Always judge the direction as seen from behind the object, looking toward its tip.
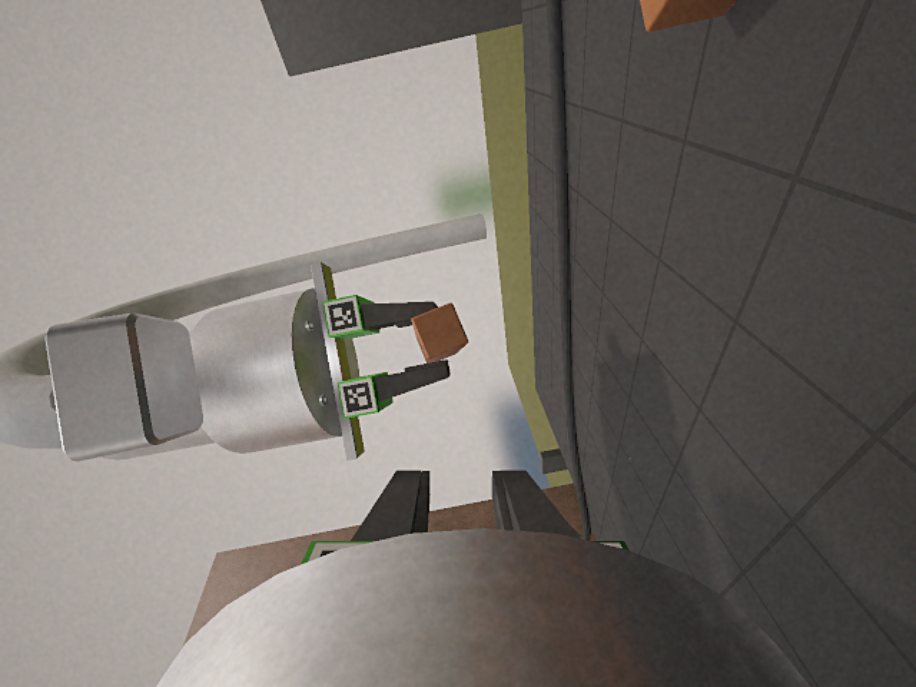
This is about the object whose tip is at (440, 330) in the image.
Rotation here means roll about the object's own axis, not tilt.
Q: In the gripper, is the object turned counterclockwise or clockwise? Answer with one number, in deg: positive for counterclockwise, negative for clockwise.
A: -12
